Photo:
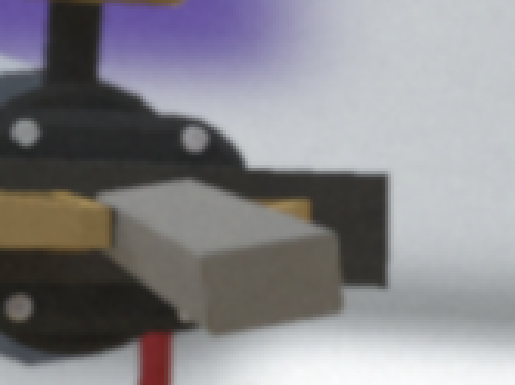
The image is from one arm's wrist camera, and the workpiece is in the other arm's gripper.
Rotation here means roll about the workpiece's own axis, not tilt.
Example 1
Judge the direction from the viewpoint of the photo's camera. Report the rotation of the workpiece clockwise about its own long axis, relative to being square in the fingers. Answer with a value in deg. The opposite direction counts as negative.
-11

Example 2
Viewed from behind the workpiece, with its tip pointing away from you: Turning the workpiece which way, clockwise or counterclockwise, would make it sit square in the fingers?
counterclockwise

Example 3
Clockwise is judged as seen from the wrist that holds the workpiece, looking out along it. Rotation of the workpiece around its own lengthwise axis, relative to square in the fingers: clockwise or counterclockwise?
clockwise
